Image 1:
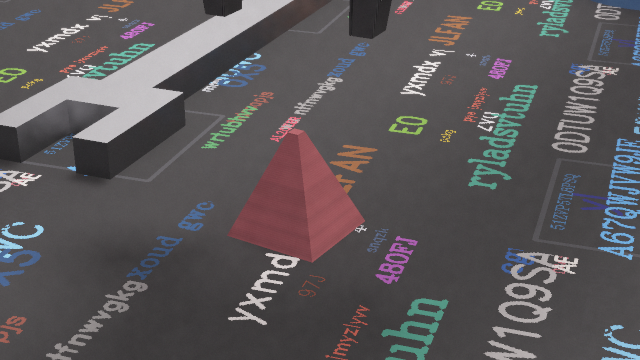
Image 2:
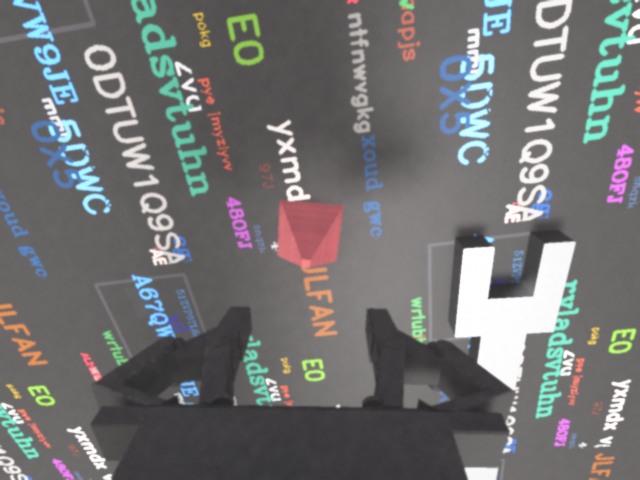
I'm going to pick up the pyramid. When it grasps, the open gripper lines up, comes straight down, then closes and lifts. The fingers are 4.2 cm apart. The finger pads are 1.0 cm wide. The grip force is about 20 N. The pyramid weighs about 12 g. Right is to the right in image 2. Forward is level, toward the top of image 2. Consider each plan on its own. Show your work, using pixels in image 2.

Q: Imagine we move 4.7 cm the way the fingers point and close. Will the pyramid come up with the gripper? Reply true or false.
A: Open fingertips: [269, 256] and [356, 257]
Their height above the table: 2.1 cm
Way in: clear.
The fingers overlap it by 1.3 cm from their tips.
Width at the pads: 1.4 cm
Once gripped, the pads press on it about 25° from head-on.
Weight: about 12 g
Center of mass: [308, 239], 0.3 cm horizontally from the middle of where it's gripped
The pads can hold that.
Answer: true

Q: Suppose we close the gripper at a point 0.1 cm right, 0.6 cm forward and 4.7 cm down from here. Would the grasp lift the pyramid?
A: Open fingertips: [270, 244] and [358, 245]
Their height above the table: 2.1 cm
Way in: clear.
The fingers overlap it by 1.3 cm from their tips.
Width at the pads: 1.5 cm
Once gripped, the pads press on it about 25° from head-on.
Weight: about 12 g
Center of mass: [308, 239], 0.3 cm horizontally from the middle of where it's gripped
The pads can hold that.
Answer: Yes.

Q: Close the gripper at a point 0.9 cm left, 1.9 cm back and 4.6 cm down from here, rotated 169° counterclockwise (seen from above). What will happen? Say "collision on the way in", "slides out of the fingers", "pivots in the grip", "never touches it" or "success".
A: Open fingertips: [254, 283] and [336, 297]
Their height above the table: 2.2 cm
Way in: clear.
Between the pads: nothing. They close 1.1 cm to the side of it.
Answer: never touches it

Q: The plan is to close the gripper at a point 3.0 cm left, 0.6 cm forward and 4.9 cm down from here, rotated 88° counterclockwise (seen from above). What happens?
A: Open fingertips: [252, 281] and [247, 203]
Their height above the table: 1.9 cm
Way in: clear.
Between the pads: nothing. They close 1.4 cm to the side of it.
Answer: The fingers miss it, and close on air.
